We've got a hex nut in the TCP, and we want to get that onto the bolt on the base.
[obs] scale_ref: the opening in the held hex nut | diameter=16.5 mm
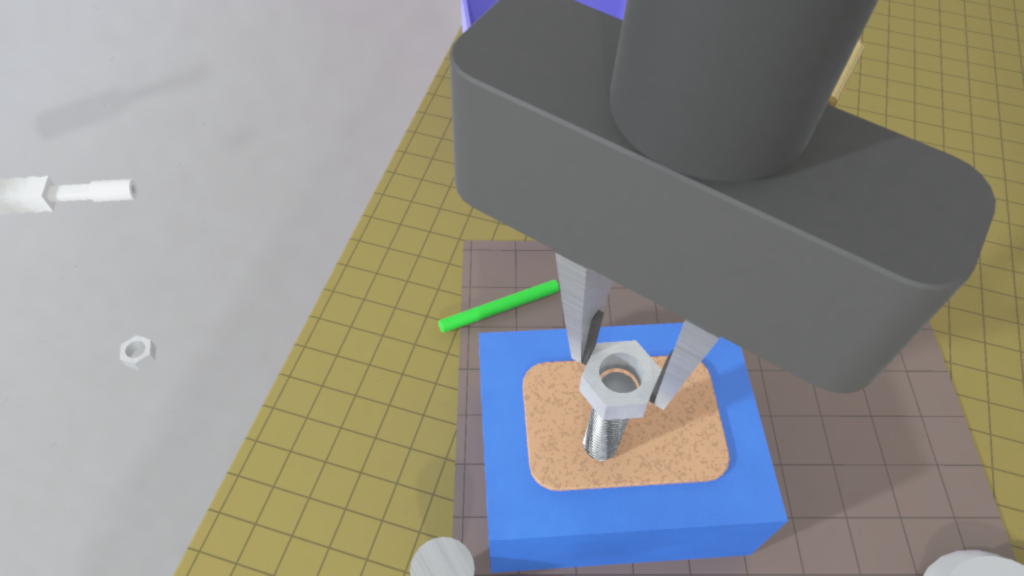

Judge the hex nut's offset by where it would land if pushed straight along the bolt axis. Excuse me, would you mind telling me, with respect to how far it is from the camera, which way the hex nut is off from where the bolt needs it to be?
Too near the camera
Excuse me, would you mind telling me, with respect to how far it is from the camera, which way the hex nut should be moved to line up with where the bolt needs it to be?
Farther from the camera
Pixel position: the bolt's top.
x=617, y=388
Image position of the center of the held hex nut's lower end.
x=617, y=387
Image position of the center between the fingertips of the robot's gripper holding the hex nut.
x=620, y=378
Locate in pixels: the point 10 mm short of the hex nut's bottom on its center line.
x=620, y=376
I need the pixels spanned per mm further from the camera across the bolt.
2.3
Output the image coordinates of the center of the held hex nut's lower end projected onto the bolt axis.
x=619, y=384
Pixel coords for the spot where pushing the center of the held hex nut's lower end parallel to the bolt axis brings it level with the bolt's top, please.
x=616, y=391
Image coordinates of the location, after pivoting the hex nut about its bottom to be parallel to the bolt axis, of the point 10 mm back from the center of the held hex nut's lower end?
x=621, y=376
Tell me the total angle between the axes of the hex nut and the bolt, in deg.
3°
